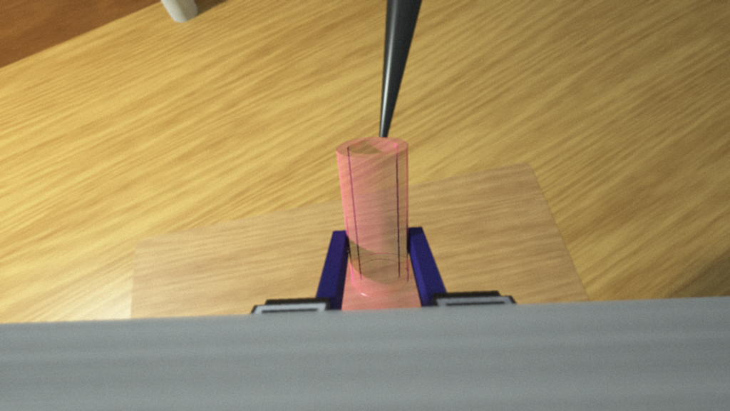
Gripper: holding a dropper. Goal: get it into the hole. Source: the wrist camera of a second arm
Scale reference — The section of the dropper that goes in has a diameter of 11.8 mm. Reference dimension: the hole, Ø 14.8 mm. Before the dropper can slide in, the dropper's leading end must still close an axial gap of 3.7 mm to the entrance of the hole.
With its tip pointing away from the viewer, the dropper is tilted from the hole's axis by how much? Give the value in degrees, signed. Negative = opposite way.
-18
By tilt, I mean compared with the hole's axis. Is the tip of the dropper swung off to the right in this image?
No.
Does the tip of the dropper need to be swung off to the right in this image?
Yes.
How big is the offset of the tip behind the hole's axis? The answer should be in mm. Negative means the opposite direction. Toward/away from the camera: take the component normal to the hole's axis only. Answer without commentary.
-5.2
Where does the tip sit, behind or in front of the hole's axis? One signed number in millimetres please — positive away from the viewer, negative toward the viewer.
-5.2
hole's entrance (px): [372, 146]
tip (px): [383, 137]
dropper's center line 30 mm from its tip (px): [401, 18]
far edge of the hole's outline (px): [372, 139]
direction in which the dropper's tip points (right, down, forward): [-0.15, 0.97, 0.18]
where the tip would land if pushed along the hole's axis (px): [383, 150]
